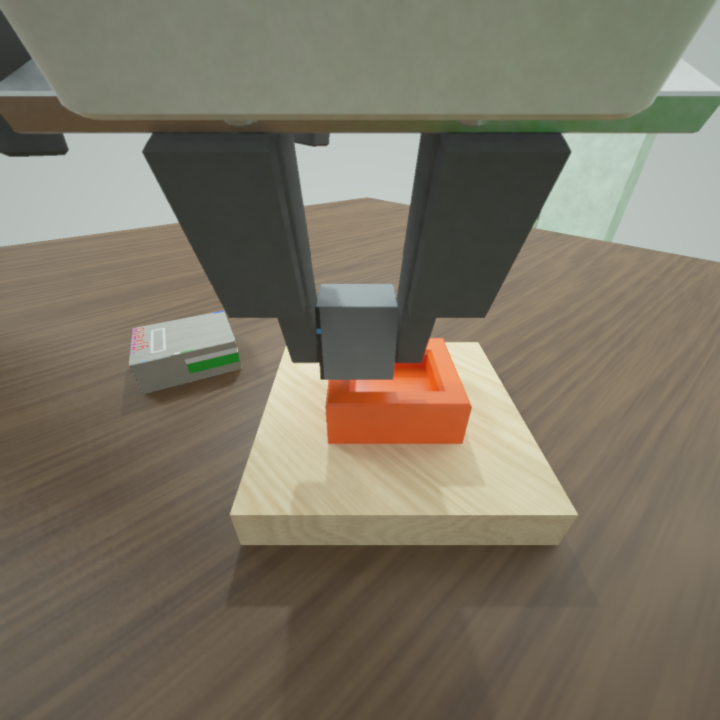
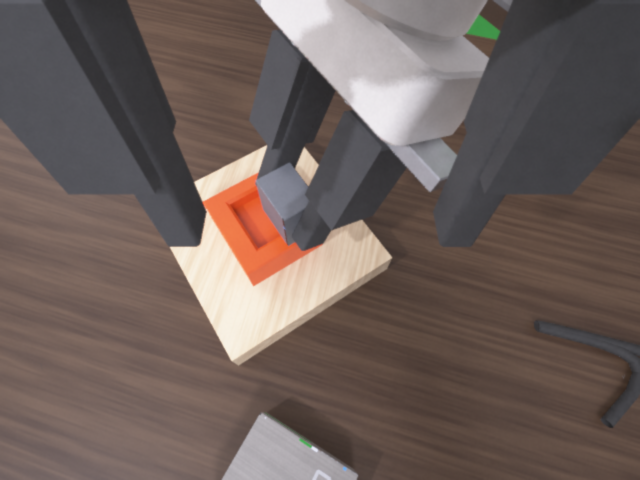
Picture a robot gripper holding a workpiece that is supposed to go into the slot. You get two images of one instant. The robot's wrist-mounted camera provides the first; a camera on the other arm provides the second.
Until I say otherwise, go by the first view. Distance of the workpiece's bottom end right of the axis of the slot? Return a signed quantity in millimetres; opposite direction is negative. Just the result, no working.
-15.4
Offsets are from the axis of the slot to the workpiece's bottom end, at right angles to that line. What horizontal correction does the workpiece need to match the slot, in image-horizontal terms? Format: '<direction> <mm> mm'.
right 15.4 mm
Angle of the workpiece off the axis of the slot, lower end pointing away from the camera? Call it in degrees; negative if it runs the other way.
0.0
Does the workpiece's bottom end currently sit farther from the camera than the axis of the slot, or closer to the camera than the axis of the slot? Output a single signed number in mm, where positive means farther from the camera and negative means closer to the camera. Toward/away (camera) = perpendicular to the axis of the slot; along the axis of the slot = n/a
-10.4
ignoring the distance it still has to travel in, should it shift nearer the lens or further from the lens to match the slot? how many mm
further from the lens, 10.4 mm
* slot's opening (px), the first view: (394, 368)
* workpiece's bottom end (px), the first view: (356, 365)
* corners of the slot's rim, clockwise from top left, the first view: (354, 351), (428, 351), (440, 388), (353, 388)
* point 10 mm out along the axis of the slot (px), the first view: (395, 349)
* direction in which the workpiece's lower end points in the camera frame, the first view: [0.00, 0.83, 0.56]
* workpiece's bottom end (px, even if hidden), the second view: (290, 218)
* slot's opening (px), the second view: (263, 213)
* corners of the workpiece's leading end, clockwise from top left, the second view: (264, 209), (293, 193), (318, 228), (288, 245)
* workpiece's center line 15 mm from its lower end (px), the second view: (289, 205)
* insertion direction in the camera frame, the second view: [0.00, 0.42, 0.91]
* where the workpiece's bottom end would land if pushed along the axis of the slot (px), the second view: (291, 225)
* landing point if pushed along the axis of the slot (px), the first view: (356, 381)
